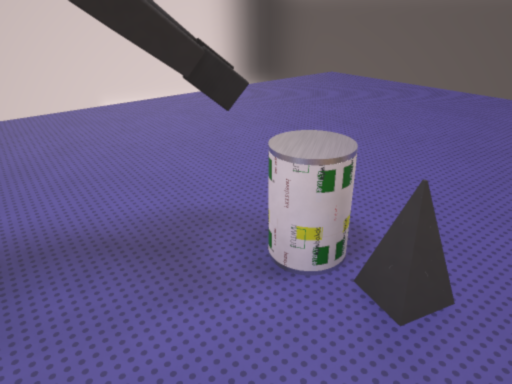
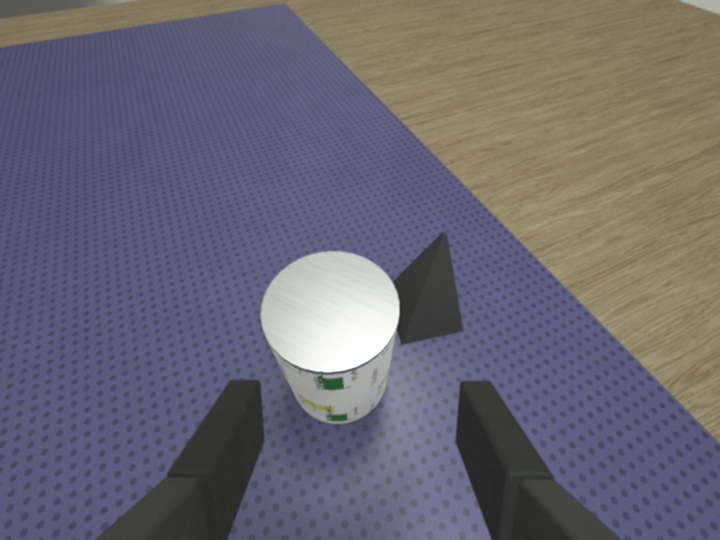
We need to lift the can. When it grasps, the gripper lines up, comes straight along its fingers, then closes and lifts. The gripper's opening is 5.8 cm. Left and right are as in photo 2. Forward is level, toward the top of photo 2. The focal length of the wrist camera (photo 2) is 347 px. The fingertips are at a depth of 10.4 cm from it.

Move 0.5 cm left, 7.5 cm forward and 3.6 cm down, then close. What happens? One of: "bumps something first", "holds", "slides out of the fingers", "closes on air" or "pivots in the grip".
closes on air

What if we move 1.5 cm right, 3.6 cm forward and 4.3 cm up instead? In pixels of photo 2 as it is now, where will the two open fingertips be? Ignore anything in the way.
(306, 223) and (529, 223)

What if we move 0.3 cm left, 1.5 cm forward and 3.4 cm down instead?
(281, 394) and (425, 395)
